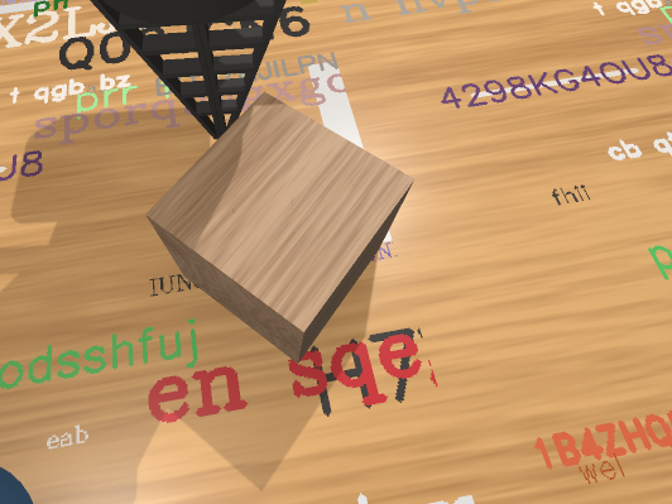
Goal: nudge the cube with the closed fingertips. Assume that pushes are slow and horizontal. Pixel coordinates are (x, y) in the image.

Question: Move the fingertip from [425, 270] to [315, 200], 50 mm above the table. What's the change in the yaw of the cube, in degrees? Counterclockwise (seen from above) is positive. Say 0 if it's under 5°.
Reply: 18
